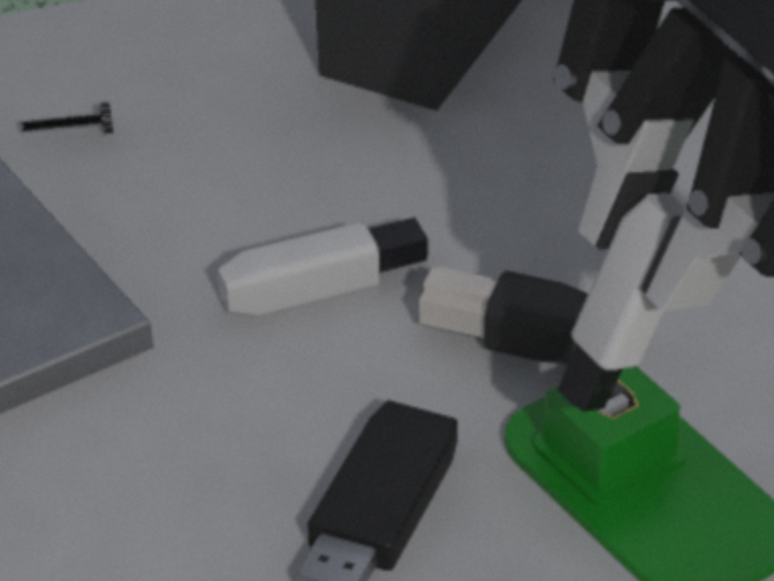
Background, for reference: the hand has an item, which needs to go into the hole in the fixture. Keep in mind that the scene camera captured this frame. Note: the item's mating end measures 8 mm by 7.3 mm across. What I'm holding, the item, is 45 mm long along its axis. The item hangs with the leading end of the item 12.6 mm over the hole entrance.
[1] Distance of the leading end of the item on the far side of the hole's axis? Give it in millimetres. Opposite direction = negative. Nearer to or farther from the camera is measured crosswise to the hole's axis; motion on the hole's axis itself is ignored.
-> -14

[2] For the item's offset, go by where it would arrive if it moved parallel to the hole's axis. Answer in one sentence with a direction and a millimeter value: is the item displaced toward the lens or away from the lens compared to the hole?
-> It is displaced 14 mm toward the lens.

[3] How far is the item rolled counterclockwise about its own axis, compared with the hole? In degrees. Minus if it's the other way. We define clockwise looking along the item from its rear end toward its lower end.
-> 0

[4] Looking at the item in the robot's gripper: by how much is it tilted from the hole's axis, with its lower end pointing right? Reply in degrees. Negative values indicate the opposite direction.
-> -18

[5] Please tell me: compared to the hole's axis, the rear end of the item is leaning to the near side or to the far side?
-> Far side

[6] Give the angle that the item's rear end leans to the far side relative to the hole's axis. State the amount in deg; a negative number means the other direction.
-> 12
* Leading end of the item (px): (582, 399)
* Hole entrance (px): (613, 400)
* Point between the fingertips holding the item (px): (643, 267)
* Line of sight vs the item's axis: 60°
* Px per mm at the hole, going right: 5.0
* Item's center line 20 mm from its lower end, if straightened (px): (586, 323)
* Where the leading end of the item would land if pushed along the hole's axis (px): (580, 445)
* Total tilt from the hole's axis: 22°
